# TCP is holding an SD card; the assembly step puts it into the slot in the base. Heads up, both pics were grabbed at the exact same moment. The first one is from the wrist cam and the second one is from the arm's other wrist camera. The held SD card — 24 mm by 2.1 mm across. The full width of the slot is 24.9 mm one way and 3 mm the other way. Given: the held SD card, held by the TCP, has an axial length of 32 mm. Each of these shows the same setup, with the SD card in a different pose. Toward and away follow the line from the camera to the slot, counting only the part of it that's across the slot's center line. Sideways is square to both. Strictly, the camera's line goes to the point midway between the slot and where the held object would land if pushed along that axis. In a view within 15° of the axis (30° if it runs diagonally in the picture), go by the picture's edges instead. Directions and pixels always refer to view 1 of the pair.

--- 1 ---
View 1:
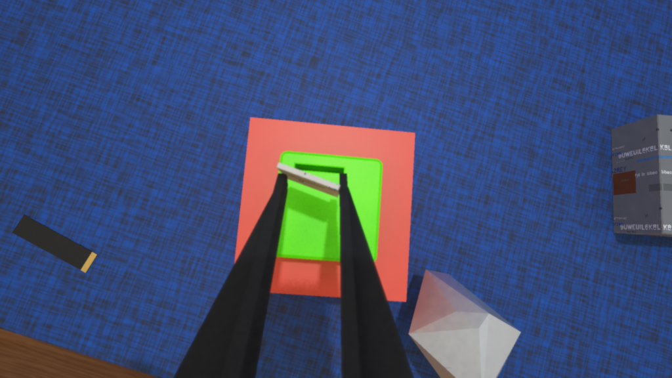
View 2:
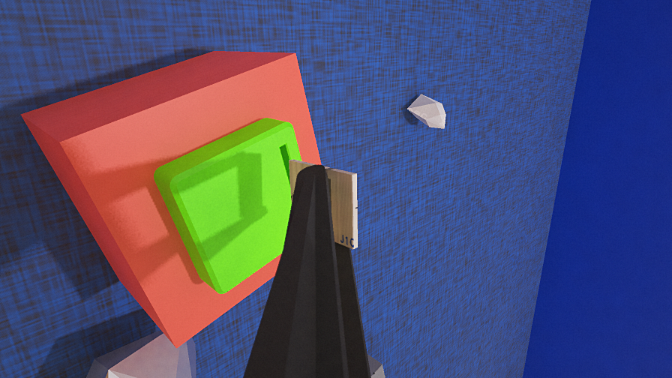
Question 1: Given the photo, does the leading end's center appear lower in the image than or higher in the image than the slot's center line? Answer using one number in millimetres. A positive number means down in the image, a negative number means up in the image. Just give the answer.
11
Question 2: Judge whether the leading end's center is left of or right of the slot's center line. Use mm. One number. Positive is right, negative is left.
-3
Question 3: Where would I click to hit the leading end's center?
[313, 186]

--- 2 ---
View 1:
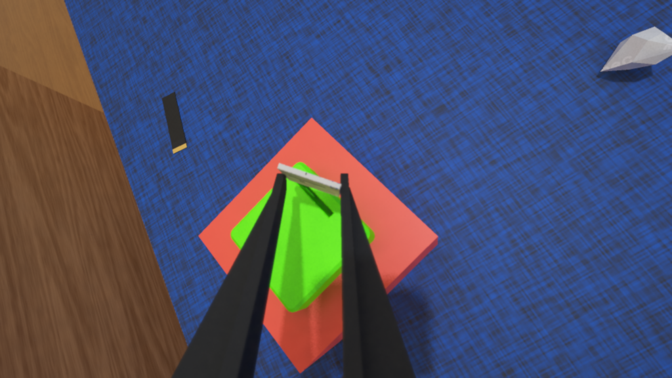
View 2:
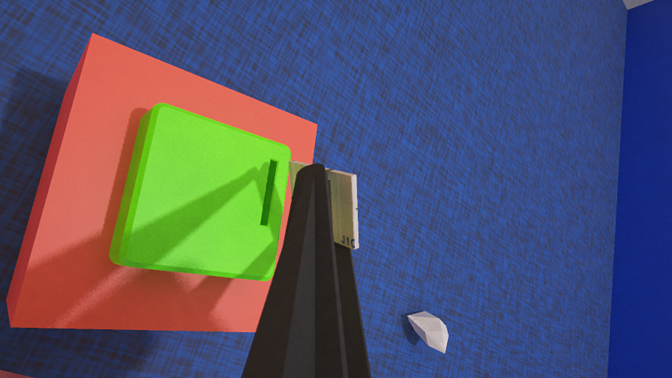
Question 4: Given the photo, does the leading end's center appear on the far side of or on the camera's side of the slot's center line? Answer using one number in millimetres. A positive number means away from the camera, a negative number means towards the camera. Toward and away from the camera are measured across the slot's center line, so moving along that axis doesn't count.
-1
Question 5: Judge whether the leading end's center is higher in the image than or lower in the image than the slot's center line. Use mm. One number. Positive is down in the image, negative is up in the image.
-4
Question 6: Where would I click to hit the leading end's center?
[314, 186]

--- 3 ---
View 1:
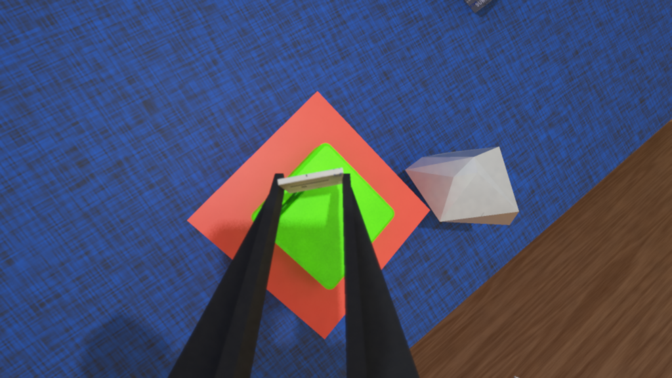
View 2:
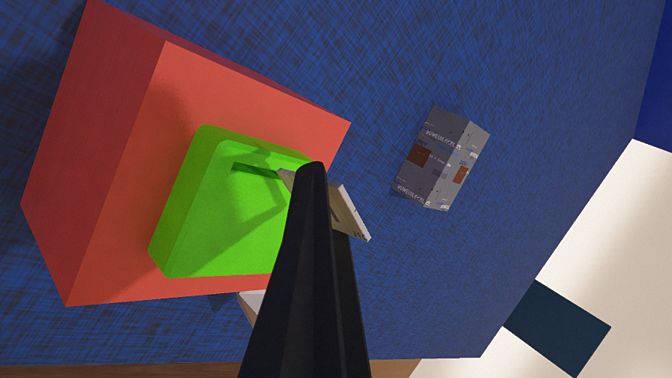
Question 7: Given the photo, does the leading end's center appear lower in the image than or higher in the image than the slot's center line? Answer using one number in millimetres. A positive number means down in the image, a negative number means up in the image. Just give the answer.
-6
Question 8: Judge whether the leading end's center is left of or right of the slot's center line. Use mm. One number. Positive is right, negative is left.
9
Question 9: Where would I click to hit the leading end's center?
[315, 186]

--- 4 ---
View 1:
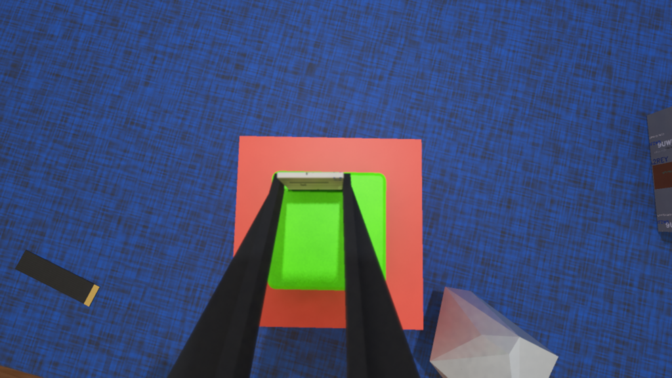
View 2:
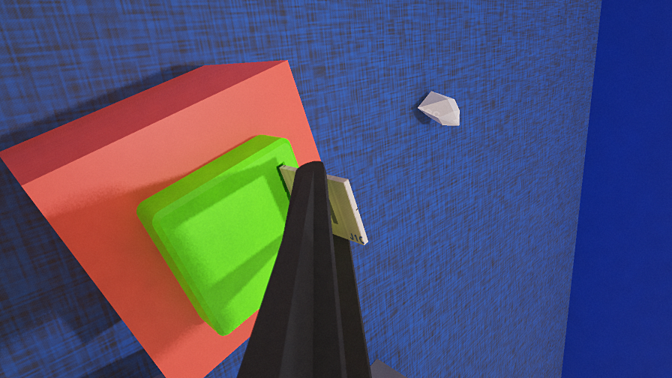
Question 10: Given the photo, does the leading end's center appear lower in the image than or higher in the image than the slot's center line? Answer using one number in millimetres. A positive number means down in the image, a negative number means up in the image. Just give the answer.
0
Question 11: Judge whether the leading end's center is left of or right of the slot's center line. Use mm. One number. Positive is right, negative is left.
0
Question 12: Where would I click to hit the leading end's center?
[315, 187]
